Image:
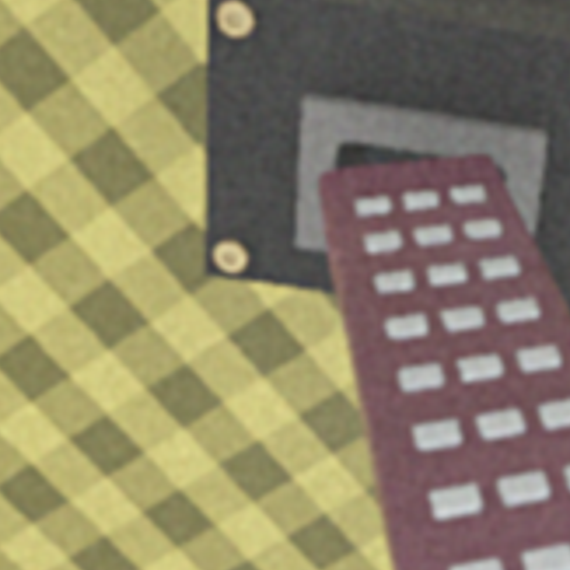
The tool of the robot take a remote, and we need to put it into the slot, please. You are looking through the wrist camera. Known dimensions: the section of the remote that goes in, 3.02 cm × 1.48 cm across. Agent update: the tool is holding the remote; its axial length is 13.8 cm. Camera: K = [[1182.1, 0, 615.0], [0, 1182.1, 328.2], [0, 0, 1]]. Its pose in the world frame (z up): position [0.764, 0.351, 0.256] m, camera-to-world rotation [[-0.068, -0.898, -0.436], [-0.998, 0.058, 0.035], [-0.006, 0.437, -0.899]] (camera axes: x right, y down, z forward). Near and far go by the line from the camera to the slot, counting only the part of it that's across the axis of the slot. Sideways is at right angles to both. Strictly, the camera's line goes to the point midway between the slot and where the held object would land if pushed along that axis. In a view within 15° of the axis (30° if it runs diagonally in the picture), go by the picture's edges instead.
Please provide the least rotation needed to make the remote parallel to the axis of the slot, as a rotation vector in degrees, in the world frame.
[-17, 9, 0]
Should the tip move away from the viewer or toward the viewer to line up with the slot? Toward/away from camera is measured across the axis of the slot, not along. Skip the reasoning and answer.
away
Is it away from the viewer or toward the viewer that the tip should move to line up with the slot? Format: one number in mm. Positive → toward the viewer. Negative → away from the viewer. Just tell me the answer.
-4.1
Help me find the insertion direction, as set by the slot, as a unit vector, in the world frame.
[0.00, 0.00, -1.00]
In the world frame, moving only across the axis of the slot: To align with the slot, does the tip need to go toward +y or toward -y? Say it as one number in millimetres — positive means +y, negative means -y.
1.1
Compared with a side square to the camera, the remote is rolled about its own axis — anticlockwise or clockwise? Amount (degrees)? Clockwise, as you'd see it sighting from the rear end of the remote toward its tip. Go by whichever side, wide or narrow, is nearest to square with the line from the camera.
clockwise, 12°
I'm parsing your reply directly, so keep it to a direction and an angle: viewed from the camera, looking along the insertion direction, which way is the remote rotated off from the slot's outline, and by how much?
counterclockwise 9°
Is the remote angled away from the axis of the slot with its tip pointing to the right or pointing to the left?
left
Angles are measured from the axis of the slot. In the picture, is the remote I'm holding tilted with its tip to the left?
Yes
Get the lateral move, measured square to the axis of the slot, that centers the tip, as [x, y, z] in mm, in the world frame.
[-4.2, 1.1, 0.0]
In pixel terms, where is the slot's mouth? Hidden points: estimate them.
[418, 193]
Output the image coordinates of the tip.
[408, 196]
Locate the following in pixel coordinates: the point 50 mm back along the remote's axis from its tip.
[462, 353]
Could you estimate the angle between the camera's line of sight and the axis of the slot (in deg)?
22°
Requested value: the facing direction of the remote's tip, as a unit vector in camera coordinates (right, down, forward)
[-0.29, -0.53, 0.80]
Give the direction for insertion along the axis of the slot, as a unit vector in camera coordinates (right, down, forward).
[0.01, -0.44, 0.90]
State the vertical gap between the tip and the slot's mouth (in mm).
14.0 mm
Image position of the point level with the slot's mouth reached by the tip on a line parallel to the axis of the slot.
[421, 171]
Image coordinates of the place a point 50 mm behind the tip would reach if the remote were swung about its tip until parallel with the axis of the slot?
[348, 320]
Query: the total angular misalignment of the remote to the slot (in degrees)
19°
